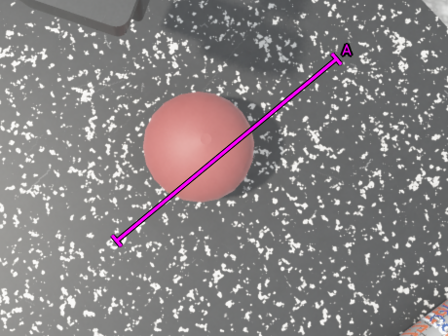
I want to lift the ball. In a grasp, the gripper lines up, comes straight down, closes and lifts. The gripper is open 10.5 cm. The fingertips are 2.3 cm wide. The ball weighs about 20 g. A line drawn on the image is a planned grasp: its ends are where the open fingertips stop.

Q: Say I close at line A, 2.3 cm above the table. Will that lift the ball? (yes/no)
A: yes
